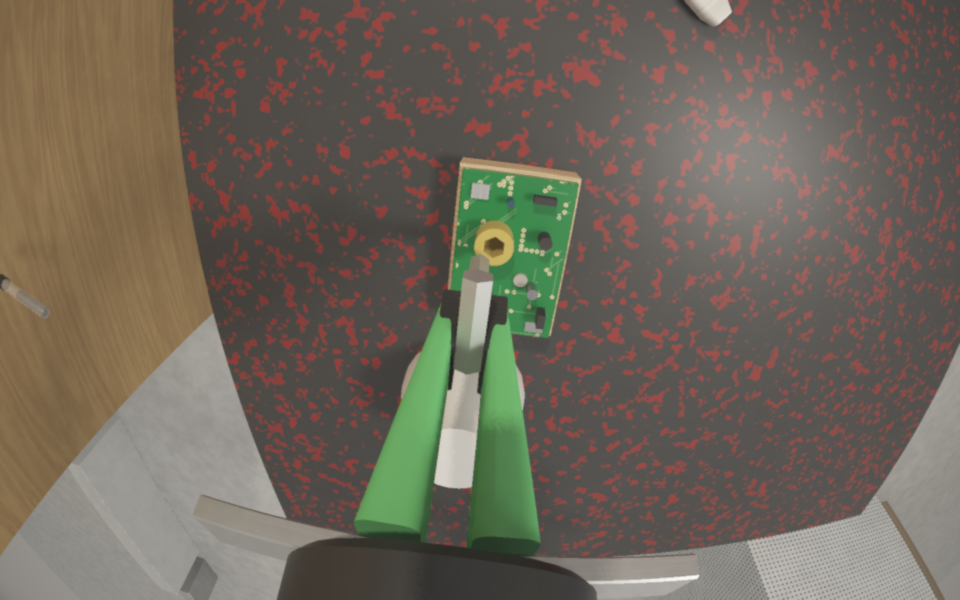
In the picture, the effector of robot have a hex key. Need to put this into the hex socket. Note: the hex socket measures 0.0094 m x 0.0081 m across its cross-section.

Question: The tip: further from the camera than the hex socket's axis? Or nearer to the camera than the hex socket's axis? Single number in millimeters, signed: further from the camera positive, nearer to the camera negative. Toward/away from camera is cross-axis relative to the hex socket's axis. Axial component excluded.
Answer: 6.3

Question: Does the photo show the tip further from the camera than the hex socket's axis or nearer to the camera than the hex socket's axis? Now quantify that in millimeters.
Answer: Further, 6.3 mm

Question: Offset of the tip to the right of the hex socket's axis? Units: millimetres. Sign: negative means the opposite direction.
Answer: -5.2

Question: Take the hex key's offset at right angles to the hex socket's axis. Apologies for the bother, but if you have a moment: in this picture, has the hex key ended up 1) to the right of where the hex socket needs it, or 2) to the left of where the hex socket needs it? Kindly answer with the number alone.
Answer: 2

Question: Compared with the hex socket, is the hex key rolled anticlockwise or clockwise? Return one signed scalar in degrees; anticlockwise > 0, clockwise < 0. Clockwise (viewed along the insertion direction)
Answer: 0

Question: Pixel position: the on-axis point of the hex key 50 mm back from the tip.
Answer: (472, 323)

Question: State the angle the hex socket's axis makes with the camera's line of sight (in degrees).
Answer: 20°

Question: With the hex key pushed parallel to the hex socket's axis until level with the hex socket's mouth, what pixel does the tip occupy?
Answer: (480, 260)

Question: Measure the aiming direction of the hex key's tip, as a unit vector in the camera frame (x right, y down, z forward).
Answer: [0.05, -0.45, 0.89]

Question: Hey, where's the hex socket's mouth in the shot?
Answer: (494, 247)

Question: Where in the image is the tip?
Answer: (479, 262)

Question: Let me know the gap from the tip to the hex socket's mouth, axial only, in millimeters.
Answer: 2.4 mm

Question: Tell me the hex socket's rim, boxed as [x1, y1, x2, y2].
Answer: [483, 237, 504, 257]
